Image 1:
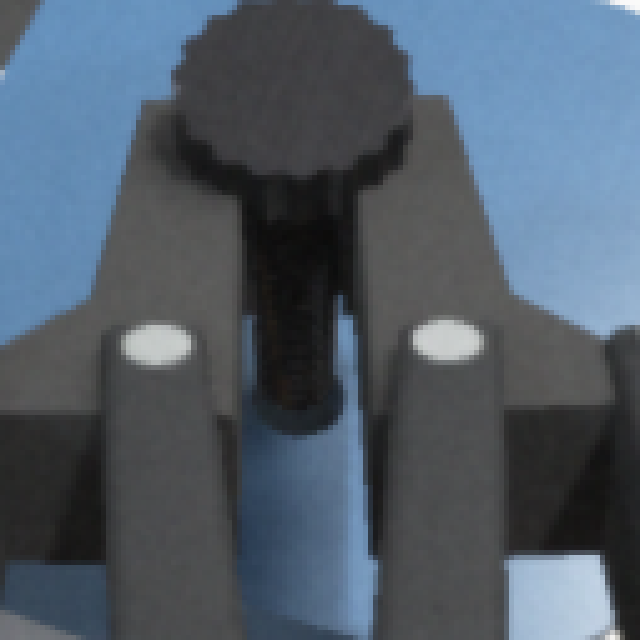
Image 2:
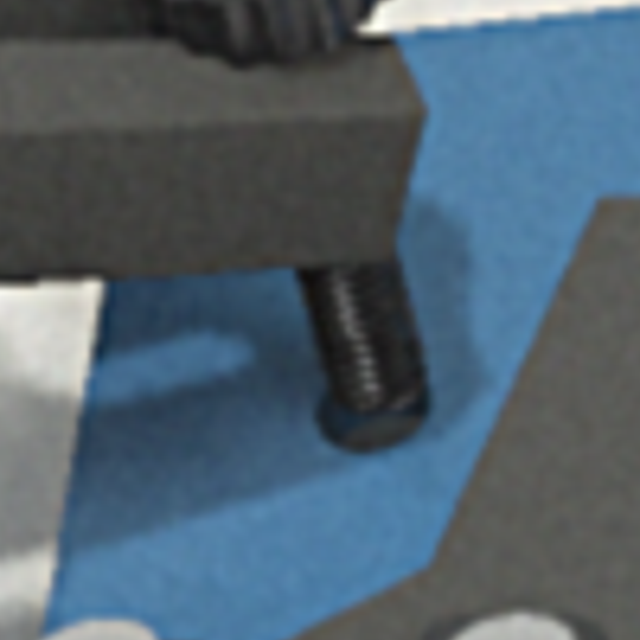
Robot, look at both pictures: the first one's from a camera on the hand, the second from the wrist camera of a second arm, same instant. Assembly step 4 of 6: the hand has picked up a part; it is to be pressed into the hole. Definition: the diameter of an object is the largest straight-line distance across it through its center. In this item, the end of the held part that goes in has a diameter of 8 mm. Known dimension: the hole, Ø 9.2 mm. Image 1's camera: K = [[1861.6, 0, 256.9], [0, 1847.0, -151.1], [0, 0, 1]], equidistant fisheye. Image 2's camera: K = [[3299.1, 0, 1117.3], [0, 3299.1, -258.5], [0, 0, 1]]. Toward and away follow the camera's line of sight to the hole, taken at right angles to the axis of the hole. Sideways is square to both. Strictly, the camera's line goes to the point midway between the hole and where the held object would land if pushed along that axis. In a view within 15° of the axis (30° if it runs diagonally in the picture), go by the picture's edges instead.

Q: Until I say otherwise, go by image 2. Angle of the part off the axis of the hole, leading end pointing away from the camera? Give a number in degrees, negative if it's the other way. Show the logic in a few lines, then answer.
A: If it were straight, the part would be seen about 43° from end-on
It's seen about 47° from end-on
Its rear end leans 47 - 43 = 4° away from the camera, so its leading end points towards the camera
Final answer: -4
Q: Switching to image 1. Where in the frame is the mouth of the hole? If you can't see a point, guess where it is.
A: x=298, y=396
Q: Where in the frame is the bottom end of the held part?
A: x=295, y=378
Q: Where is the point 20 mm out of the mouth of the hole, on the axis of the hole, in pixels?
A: x=314, y=285
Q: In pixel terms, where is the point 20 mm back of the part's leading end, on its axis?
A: x=294, y=264
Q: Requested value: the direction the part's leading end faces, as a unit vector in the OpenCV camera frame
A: [0.02, 0.73, 0.68]
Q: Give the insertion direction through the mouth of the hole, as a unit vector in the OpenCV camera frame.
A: [-0.05, 0.73, 0.68]
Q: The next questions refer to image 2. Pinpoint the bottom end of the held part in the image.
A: x=379, y=382
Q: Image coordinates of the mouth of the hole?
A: x=373, y=407
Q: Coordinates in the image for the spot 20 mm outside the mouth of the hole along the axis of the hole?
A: x=326, y=230
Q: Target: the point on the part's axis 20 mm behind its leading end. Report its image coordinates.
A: x=327, y=191
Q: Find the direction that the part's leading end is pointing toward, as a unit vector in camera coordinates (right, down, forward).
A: [0.07, 0.82, 0.56]
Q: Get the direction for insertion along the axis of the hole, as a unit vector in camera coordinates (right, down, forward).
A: [0.04, 0.79, 0.62]
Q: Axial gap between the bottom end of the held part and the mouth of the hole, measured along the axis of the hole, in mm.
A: 2.0 mm
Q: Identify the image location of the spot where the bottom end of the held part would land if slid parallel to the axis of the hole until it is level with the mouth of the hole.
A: x=384, y=399
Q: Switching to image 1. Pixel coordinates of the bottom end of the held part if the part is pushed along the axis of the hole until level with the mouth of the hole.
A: x=293, y=388
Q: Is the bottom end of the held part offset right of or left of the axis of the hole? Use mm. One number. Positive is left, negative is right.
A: 0.6
